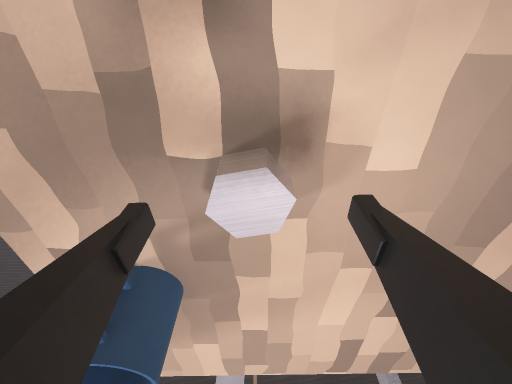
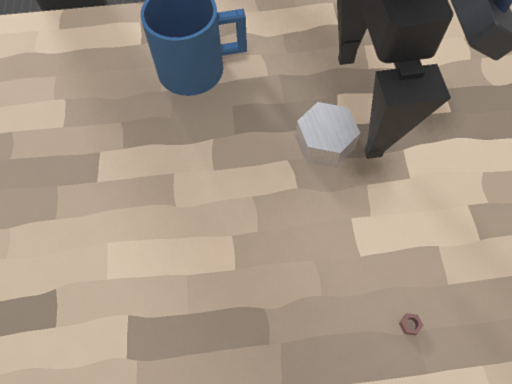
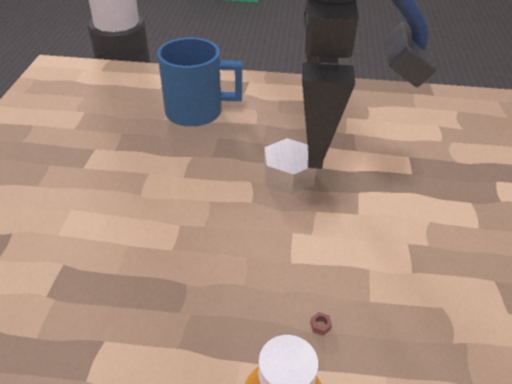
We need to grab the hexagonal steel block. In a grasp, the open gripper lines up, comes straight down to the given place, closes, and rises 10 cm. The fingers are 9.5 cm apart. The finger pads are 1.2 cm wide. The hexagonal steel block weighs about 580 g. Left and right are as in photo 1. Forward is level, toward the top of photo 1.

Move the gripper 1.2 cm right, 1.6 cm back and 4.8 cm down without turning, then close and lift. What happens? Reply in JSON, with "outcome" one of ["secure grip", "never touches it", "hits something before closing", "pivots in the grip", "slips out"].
{"outcome": "secure grip"}
